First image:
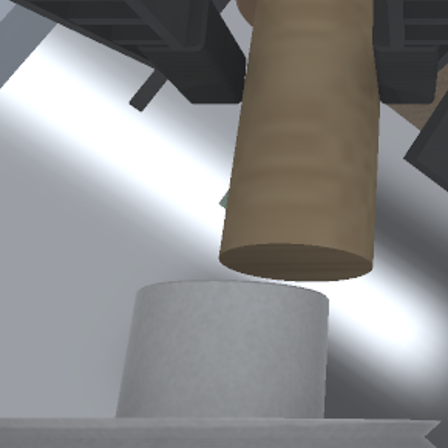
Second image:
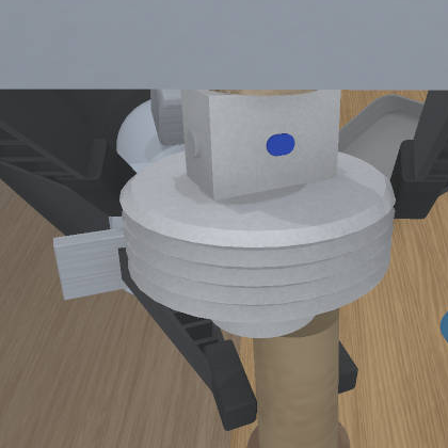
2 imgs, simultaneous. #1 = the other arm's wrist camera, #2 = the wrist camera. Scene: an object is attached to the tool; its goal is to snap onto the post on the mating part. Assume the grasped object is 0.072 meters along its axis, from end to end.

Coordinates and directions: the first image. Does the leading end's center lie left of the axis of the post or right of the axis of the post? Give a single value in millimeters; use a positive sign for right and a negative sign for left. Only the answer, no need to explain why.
-8

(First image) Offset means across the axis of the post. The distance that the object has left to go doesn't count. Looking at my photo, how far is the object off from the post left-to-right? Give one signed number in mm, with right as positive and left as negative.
-8 mm

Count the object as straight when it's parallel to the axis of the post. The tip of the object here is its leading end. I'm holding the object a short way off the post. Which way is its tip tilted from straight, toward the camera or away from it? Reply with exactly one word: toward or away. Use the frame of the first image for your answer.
toward

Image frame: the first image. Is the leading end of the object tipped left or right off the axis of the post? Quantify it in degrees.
Left, 2 degrees

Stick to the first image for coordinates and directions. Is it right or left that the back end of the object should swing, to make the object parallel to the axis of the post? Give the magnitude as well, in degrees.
Left, 2 degrees

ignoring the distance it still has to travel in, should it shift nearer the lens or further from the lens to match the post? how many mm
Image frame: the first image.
nearer the lens, 2 mm
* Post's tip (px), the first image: (296, 264)
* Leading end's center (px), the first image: (235, 296)
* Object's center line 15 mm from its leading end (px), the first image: (222, 413)
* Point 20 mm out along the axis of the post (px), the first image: (282, 417)
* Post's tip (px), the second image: (295, 310)
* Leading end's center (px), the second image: (263, 303)
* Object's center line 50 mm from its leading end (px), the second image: (261, 95)
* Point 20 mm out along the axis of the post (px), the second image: (294, 238)
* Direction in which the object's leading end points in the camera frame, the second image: [-0.04, 0.93, 0.37]
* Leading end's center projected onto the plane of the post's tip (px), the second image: (264, 319)
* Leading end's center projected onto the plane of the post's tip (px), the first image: (239, 263)
